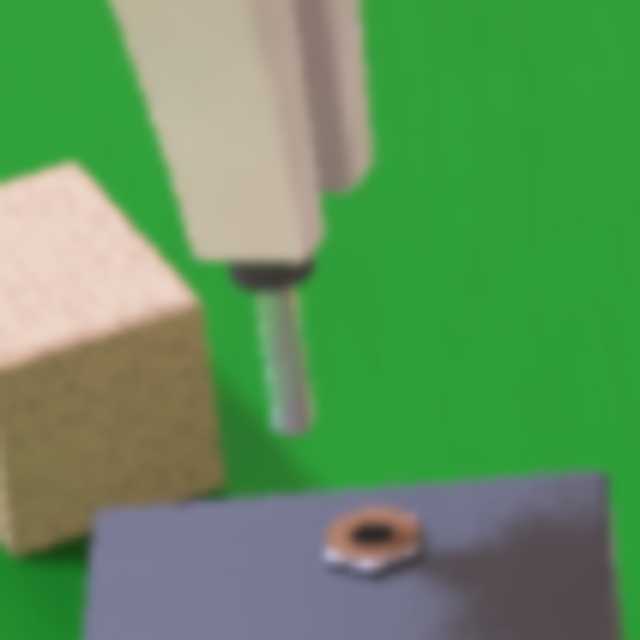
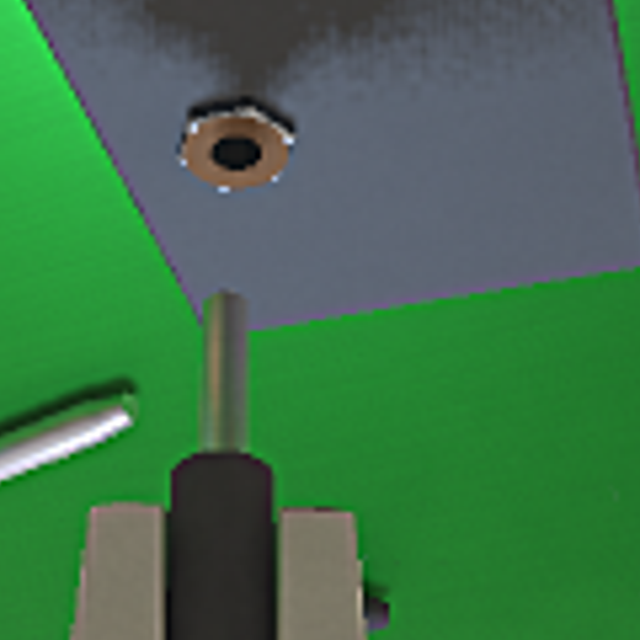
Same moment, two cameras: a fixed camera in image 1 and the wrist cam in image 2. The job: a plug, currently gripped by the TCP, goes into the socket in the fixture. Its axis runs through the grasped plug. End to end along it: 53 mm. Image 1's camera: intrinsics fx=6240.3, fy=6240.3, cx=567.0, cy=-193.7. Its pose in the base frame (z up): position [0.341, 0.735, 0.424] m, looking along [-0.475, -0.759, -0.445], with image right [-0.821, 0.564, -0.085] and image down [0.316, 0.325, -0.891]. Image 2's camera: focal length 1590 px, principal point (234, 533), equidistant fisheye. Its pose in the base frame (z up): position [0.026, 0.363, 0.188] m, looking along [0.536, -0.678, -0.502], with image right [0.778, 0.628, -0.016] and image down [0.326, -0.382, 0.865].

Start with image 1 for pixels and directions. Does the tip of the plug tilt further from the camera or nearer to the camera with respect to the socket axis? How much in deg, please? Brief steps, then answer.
If it were straight, the plug would be seen about 58° from end-on
It's seen about 59° from end-on
Its rear end leans 59 - 58 = 1° further from the camera, so its tip points nearer to the camera
So: nearer, 1°
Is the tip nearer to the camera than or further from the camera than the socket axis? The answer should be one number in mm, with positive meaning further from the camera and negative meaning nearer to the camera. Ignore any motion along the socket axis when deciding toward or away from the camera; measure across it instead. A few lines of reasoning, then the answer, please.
Image 1: tip at (295, 428), socket at (372, 534)
Image 2: tip at (226, 300), socket at (236, 152)
Let g be the gap along the axis, d the offset away from image 1's camera, and s the offset to the right in image 1
s ≈ -6.3 mm
In image 1 it looks 11.1 mm out along the axis: 0.84 g + 0.54 d = 11.1
In image 2 it looks -0.6 mm across the axis (right is positive): -0.92 d - 0.39 s = -0.6
Solving: g = 11.1 mm, d = 3.3 mm
So: 3.3
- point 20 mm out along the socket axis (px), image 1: (352, 360)
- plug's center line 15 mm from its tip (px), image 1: (276, 297)
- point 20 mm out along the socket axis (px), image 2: (232, 332)
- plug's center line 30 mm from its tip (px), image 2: (219, 610)
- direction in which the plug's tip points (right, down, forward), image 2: [0.01, -0.87, 0.49]
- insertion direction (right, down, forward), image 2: [0.02, -0.86, 0.50]
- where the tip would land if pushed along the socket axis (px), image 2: (228, 205)
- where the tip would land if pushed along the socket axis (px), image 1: (307, 524)
